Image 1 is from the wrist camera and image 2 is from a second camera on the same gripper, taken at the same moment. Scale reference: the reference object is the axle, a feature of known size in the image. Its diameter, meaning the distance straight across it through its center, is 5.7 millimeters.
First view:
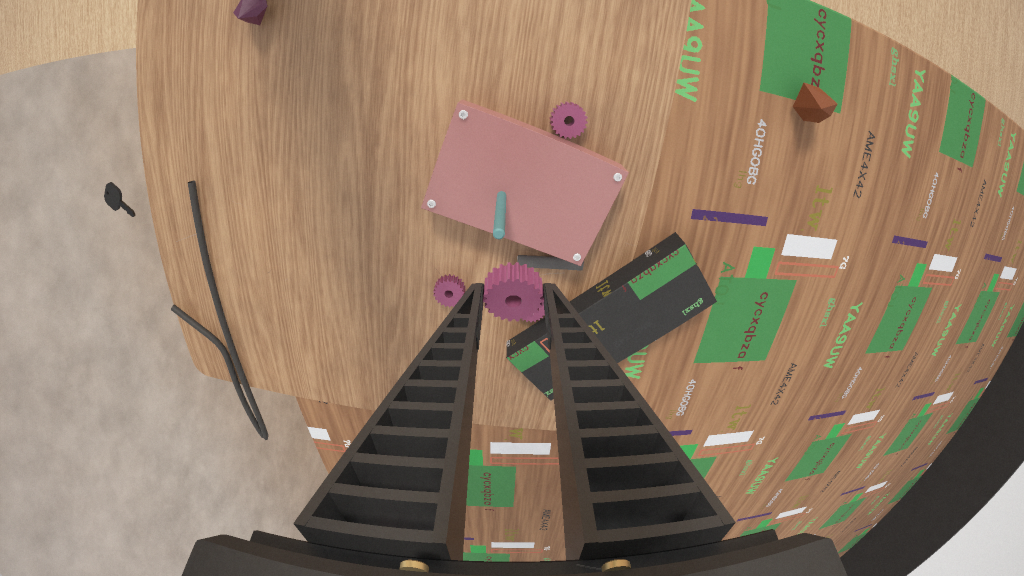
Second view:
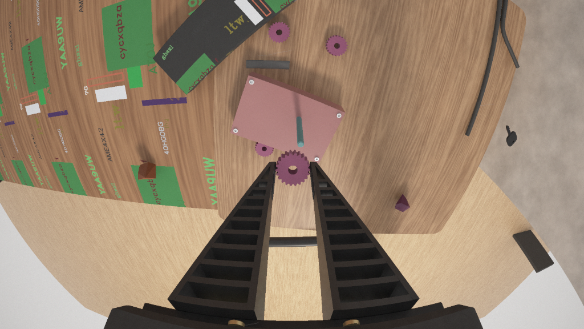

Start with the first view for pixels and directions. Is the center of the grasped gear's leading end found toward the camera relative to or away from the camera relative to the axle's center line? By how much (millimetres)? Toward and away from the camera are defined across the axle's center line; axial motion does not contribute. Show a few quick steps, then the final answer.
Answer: The first view: leading end at (513, 284), axle at (498, 234)
The second view: leading end at (292, 165), axle at (300, 144)
Let g be the gap along the axis, d the offset away from the first view's camera, and s the offset to the right in the first view
s ≈ 6.9 mm
In the first view it looks 18.8 mm out along the axis: 0.39 g + 0.92 d - 0.04 s = 18.8
In the second view it looks 13.9 mm out along the axis: 0.46 g - 0.88 d - 0.1 s = 13.9
Solving: g = 39.4 mm, d = 4.0 mm
Answer: 4.0 mm away

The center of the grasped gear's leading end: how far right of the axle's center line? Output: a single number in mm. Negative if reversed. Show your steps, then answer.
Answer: Leading end at (513, 284), axle at (498, 234)
Gap along the axis ≈ 39.9 mm
Pushed straight on, it lands at (513, 242)
Its miss has a component of 14.7 px right
Scale that way ≈ 2.13 px/mm
Offset = 14.7 / 2.13 = 6.9 mm
Answer: +6.9

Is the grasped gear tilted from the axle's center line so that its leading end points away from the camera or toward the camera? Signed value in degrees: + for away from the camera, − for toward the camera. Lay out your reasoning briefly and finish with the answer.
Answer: Leading end at (513, 284)
10 mm back along its center line: (513, 302)
If it were straight, that would be at (513, 297)
The difference has a component of 5.4 px away from the camera
At about 2.3 px/mm, that's 5.4 / 2.3 = 2.3 mm
Its back end leans asin(2.3 / 10) = 13° that way, so its leading end points toward the camera
Answer: -13

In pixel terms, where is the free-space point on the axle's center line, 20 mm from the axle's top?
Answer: (497, 252)

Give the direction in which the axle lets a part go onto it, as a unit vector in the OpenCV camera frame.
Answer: [0.00, -0.50, 0.87]

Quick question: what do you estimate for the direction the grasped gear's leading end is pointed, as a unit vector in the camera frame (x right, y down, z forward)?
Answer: [0.00, -0.69, 0.72]

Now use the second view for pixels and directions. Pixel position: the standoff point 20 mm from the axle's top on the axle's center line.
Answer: (301, 156)

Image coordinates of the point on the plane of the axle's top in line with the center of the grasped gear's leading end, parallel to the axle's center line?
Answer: (292, 140)
